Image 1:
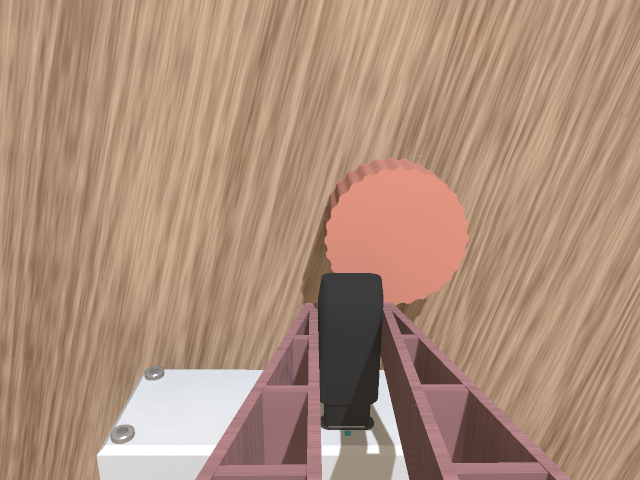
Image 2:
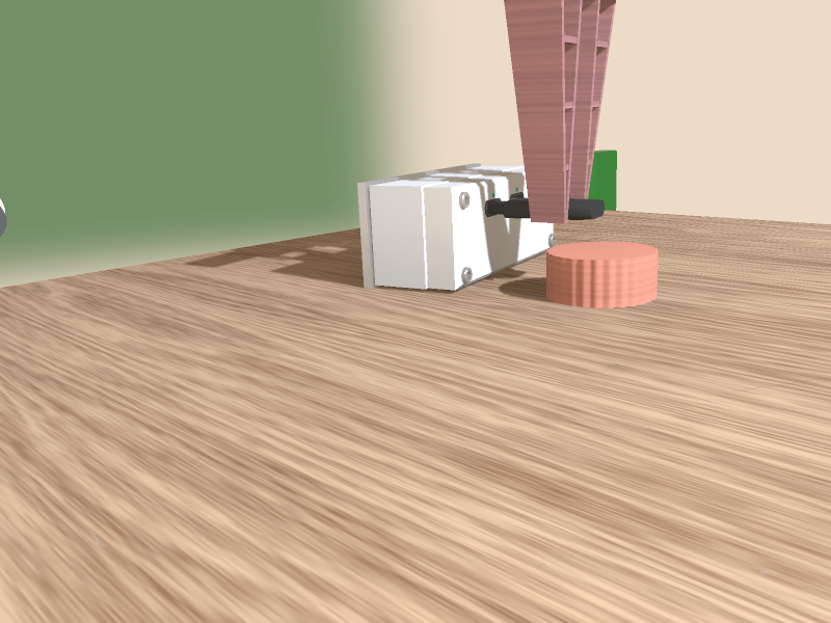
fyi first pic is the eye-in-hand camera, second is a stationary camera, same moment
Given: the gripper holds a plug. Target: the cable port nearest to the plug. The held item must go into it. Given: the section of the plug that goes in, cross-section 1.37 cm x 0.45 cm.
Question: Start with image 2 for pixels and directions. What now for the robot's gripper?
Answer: It's lined up and straight, so slide it straight in.
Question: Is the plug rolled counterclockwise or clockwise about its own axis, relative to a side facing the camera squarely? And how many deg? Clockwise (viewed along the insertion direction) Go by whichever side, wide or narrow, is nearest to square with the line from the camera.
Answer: counterclockwise, 7 deg
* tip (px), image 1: (346, 421)
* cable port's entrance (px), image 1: (346, 422)
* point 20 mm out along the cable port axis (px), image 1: (348, 363)
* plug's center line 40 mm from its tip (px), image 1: (350, 299)
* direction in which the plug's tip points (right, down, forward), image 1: [-0.01, 0.95, 0.31]
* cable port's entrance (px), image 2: (493, 207)
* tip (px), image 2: (493, 207)
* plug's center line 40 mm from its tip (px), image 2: (582, 209)
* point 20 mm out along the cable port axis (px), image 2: (536, 208)
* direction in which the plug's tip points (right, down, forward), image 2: [-0.85, -0.09, 0.52]
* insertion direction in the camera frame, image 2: [-0.85, -0.09, 0.52]
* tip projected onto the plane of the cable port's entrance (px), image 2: (493, 207)
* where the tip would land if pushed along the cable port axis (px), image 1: (346, 422)
